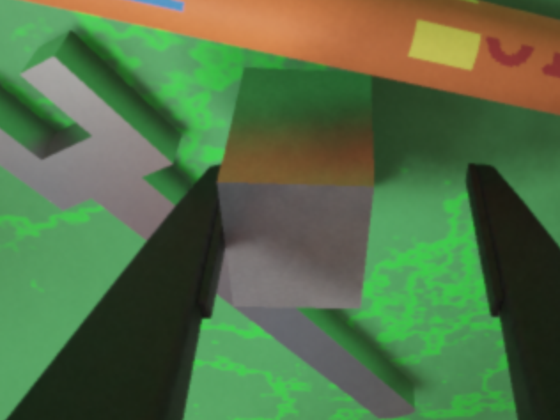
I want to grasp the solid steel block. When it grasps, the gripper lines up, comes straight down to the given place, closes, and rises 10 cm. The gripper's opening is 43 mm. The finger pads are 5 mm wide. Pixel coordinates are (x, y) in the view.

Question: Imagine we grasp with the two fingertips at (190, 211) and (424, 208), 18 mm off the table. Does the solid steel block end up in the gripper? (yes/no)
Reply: yes
